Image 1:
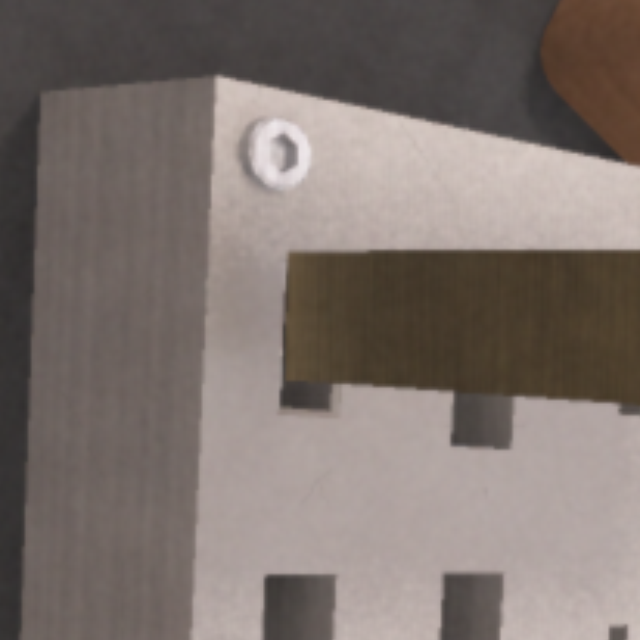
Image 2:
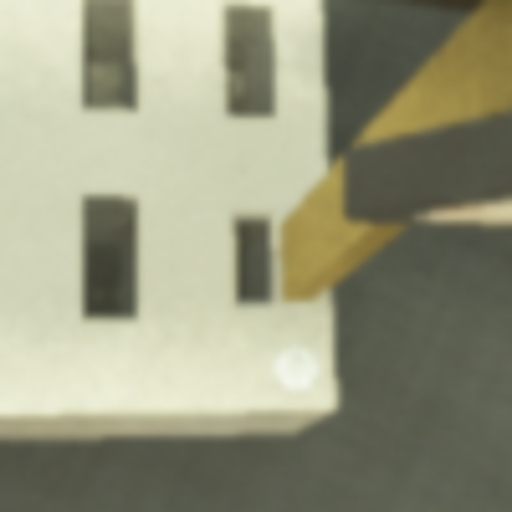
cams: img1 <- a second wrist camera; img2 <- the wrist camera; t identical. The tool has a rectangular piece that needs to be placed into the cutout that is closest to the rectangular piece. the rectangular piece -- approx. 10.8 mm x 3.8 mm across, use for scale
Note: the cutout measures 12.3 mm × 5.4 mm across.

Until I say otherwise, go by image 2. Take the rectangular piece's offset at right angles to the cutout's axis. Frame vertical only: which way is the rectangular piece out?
Toward the bottom
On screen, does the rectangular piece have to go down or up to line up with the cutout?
Up
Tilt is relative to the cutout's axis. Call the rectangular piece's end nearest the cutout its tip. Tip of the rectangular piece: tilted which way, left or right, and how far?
2° to the left
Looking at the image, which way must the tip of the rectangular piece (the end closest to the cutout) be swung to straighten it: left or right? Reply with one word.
right
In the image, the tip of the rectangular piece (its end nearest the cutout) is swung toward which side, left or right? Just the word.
left
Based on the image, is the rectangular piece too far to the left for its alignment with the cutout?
No
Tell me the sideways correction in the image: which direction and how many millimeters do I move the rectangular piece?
Left, 4.5 mm
